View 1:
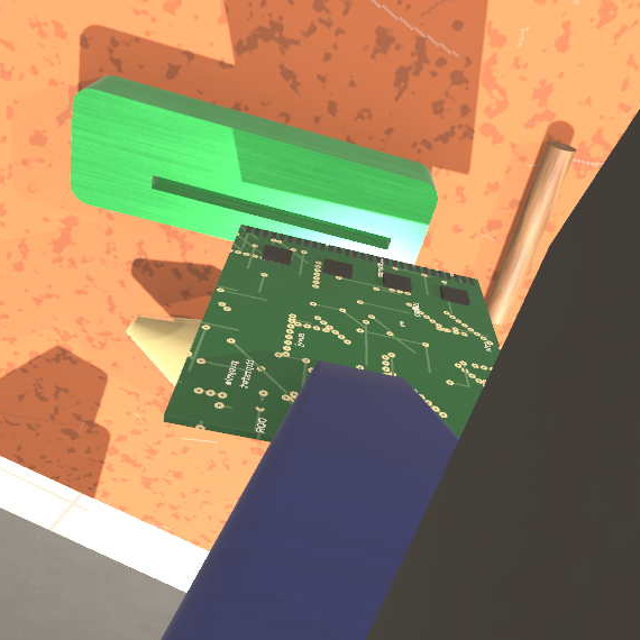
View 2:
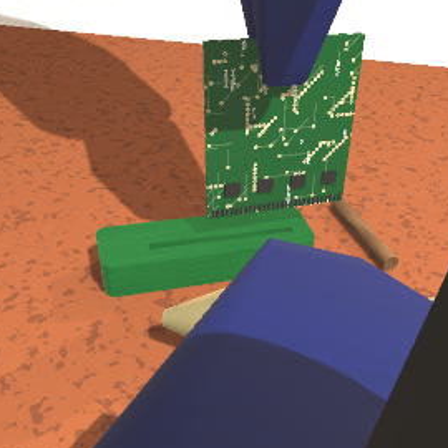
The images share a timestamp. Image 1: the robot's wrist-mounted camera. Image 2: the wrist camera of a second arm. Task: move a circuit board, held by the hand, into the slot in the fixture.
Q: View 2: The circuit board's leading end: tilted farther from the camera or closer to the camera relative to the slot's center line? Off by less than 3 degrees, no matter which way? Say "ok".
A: ok
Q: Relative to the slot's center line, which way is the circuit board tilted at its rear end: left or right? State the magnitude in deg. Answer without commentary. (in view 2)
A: Left, 1 degree
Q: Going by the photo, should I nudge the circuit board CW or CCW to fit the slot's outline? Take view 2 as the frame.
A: Nudge it 2° CW.
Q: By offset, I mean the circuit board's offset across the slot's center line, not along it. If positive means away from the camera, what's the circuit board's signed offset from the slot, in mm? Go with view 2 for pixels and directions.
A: +7.1 mm
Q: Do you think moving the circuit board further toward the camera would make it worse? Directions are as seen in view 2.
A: No
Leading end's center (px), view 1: (361, 254)
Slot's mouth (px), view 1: (274, 214)
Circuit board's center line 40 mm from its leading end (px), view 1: (361, 346)
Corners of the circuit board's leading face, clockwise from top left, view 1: (245, 224), (473, 278), (471, 283), (244, 230)
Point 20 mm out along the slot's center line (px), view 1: (265, 247)
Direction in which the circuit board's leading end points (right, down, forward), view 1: [0.01, -0.55, 0.83]
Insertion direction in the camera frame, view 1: [0.00, -0.55, 0.83]
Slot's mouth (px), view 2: (222, 237)
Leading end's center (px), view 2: (276, 208)
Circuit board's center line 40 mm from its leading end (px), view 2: (282, 118)
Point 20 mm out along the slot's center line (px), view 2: (223, 196)
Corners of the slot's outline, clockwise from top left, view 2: (147, 244), (290, 226), (293, 231), (149, 249)
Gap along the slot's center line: 11.1 mm
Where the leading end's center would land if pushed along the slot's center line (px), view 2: (274, 230)
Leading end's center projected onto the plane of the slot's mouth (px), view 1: (361, 236)
